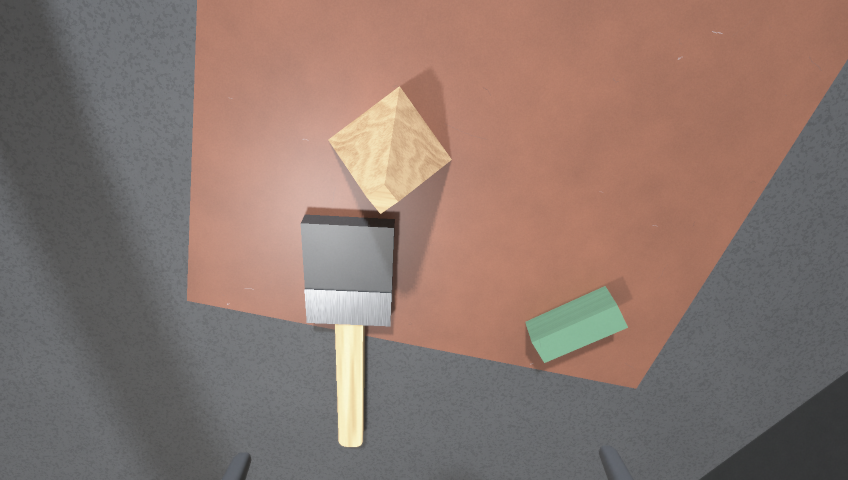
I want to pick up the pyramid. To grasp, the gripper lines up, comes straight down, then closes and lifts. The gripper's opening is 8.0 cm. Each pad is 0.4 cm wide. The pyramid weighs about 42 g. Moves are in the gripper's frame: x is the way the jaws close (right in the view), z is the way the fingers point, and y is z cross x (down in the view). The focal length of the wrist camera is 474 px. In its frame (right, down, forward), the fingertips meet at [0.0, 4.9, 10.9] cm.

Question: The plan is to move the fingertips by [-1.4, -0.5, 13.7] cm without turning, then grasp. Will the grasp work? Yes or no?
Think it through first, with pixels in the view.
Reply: Open fingertips: [309, 199] and [476, 197]
Their height above the table: 4.8 cm
Way in: clear.
The fingers overlap it by 2.1 cm from their tips.
They meet a corner or a slope.
That's too steep for friction to hold.
Answer: No

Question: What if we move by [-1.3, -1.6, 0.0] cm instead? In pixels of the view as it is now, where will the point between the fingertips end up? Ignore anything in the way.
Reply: [363, 404]

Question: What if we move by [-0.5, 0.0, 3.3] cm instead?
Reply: [405, 355]
